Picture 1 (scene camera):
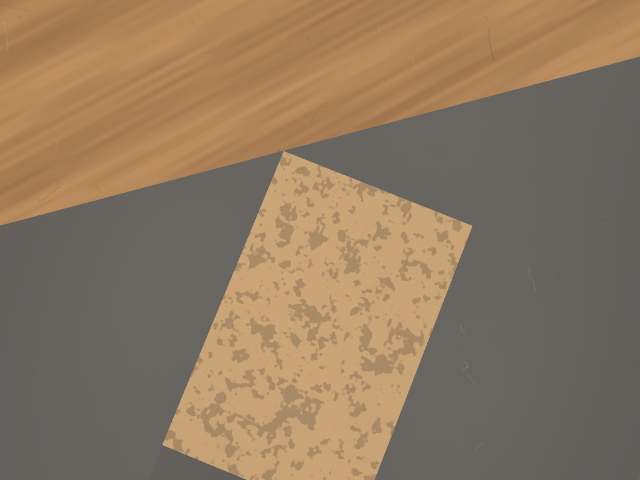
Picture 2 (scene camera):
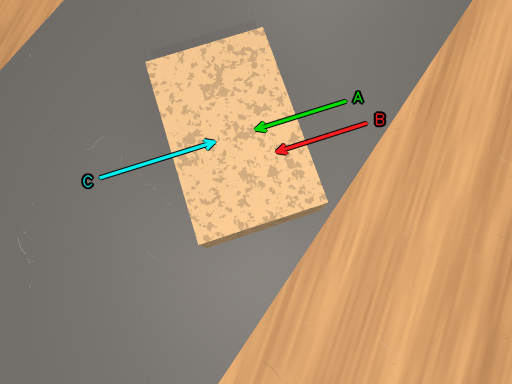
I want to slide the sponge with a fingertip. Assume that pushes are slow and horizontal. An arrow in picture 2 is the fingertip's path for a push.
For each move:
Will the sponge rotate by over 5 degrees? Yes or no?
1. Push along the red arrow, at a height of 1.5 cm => Yes
